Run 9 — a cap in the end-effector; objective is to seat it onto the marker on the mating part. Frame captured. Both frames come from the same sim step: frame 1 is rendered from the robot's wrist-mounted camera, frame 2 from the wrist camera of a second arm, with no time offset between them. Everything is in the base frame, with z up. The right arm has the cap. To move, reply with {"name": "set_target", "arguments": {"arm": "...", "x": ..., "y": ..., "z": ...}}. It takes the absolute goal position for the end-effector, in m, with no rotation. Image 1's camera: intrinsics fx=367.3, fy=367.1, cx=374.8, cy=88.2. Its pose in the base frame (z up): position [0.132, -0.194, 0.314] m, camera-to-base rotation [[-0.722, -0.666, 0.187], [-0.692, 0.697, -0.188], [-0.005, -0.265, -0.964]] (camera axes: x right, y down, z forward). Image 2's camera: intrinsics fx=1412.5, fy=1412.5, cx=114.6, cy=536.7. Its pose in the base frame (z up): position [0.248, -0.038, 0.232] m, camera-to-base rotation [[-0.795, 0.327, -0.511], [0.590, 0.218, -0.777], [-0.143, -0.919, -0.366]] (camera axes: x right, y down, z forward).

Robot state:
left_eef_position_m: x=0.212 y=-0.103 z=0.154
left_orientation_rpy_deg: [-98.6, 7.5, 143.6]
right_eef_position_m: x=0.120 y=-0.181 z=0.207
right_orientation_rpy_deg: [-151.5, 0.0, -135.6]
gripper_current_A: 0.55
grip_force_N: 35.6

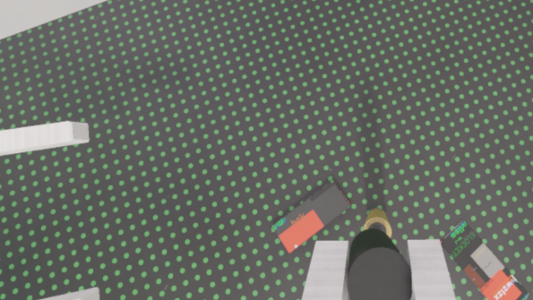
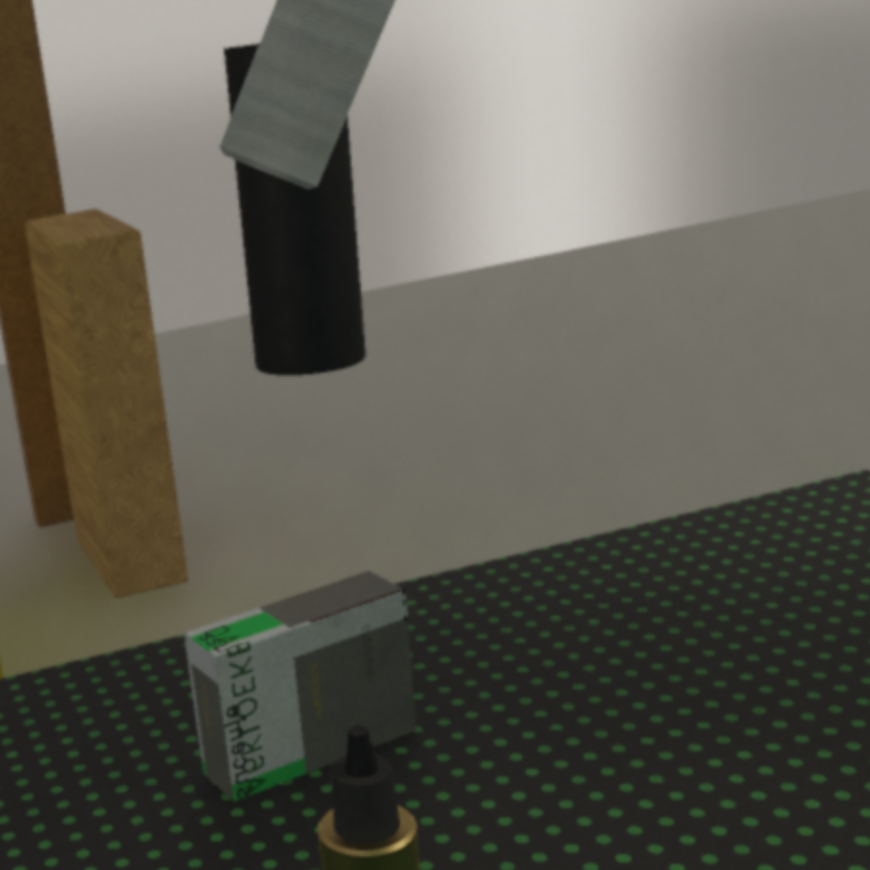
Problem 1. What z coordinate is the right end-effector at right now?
0.207
